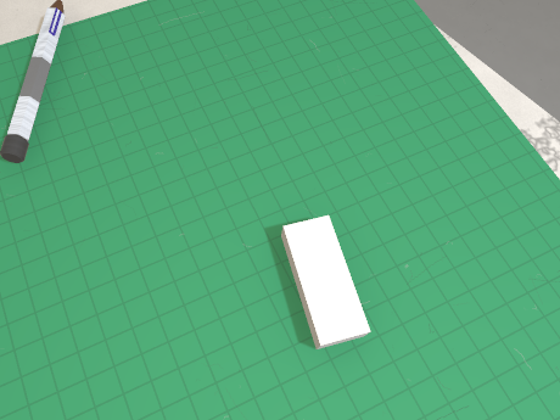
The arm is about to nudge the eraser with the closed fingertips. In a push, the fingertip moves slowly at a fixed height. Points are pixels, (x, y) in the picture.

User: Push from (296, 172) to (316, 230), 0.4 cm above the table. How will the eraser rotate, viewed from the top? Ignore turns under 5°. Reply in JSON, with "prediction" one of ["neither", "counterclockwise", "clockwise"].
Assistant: {"prediction": "neither"}
